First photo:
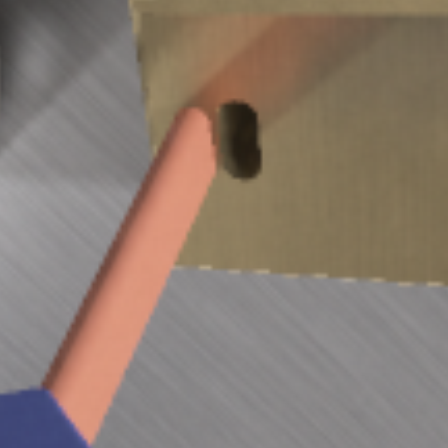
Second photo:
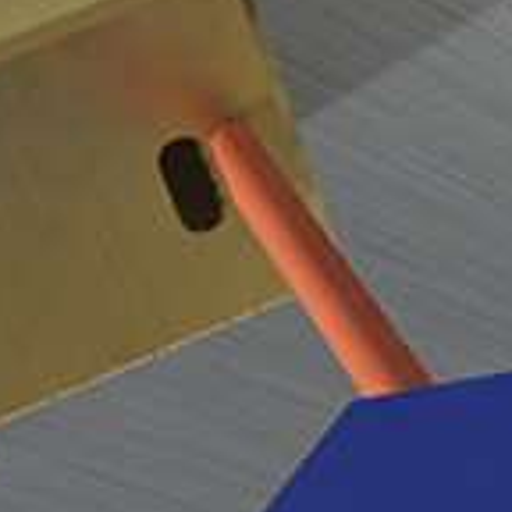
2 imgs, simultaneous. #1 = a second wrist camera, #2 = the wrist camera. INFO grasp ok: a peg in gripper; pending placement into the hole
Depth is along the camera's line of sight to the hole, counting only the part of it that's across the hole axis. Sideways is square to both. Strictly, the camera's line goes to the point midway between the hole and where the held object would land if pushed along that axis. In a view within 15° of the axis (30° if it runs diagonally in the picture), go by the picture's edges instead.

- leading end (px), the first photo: x=196, y=142
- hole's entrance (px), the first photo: x=239, y=141
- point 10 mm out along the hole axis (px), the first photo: x=209, y=220
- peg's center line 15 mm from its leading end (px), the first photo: x=137, y=265
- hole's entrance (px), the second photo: x=192, y=185
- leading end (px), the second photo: x=242, y=166
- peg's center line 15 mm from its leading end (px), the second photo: x=324, y=285
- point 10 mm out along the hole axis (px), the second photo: x=237, y=270
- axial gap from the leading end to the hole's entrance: 0 mm
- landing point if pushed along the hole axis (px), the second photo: x=241, y=164
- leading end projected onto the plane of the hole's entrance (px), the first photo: x=197, y=140
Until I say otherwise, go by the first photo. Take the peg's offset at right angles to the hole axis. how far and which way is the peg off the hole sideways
3 mm left
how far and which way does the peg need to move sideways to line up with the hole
3 mm right
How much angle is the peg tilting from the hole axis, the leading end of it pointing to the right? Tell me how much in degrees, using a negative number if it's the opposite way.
2
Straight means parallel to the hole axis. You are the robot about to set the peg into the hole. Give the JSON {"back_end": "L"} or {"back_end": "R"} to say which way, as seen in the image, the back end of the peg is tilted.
{"back_end": "L"}
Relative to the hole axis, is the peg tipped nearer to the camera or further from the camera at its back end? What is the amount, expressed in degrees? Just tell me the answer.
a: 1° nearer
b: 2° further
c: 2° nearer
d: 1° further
b
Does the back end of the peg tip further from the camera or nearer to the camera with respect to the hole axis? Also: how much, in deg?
2° further
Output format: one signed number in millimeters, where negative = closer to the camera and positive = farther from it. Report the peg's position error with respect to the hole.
1
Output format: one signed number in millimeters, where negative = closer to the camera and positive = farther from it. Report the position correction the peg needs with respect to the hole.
-1
